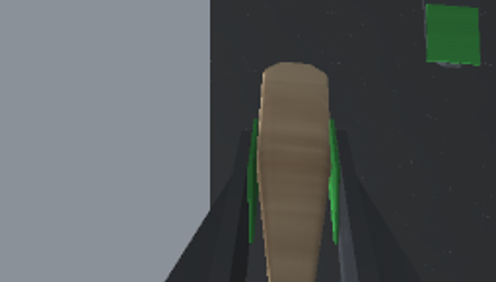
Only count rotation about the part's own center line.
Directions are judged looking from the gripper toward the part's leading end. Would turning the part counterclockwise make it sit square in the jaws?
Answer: Yes
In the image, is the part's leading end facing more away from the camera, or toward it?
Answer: Away
